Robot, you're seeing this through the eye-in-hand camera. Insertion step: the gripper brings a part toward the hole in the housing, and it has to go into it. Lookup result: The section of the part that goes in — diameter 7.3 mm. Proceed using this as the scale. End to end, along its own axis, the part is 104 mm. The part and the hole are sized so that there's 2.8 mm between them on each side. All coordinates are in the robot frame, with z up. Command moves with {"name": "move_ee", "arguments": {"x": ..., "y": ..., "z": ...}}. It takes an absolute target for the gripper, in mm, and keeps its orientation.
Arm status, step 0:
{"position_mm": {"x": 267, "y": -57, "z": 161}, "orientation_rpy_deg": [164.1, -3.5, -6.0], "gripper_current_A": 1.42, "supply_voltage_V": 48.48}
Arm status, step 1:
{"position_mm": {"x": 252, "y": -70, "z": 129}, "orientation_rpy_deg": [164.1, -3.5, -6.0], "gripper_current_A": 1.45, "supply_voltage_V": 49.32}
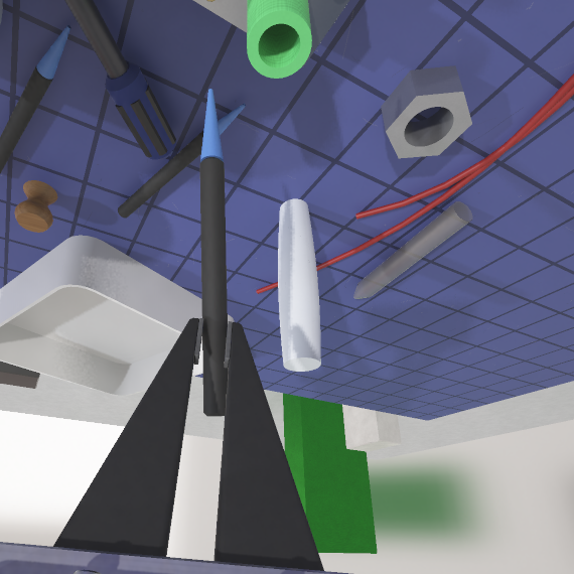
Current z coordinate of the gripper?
129
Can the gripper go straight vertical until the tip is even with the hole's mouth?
{"name": "move_ee", "arguments": {"x": 252, "y": -70, "z": 123}}
